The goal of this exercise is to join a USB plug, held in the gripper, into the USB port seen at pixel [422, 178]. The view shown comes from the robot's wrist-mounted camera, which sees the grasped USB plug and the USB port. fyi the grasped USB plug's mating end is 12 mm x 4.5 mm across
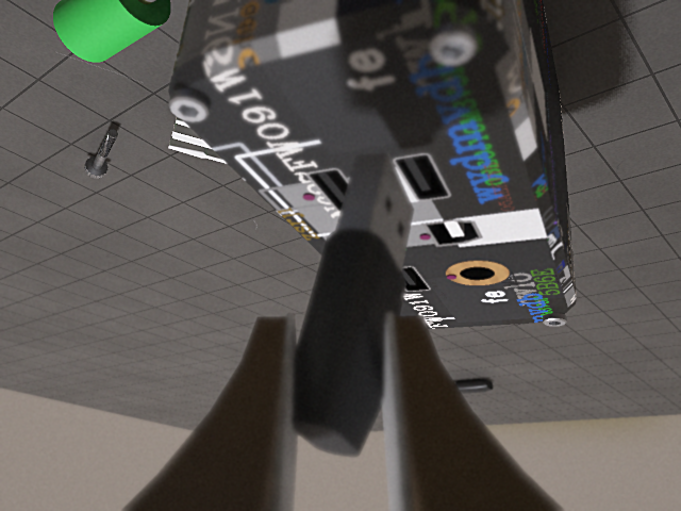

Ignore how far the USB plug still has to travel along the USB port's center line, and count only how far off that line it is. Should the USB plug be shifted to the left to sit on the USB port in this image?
No

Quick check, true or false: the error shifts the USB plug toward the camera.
True

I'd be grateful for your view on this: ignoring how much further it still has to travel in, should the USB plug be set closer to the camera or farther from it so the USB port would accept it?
farther

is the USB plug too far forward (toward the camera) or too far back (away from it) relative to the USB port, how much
too far forward, 12 mm

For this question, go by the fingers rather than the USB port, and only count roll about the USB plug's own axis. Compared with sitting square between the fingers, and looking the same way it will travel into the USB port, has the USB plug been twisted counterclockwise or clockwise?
counterclockwise

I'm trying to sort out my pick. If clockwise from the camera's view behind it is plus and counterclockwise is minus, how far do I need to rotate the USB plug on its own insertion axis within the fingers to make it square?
21°

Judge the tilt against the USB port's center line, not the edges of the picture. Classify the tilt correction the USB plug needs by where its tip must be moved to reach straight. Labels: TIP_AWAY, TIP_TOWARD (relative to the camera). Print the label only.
TIP_TOWARD

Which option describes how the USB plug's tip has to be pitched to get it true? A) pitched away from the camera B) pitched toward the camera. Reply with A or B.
B

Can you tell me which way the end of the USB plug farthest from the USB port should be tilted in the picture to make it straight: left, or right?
Right
